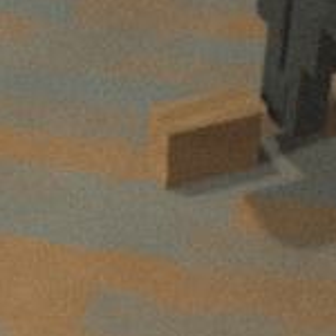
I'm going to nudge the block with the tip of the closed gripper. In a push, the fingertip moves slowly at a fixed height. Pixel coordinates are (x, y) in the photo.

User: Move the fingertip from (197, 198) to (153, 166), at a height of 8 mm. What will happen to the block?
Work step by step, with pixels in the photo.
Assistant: In the photo, it goes mostly left.
The center of mass is at (204, 137). Projected to the push's height, it's at (203, 150).
The push's line passes below the center of mass.
Pushing left, below the center of mass, turns it clockwise.
Answer: It slides, and turns clockwise by about 45° (seen from above).
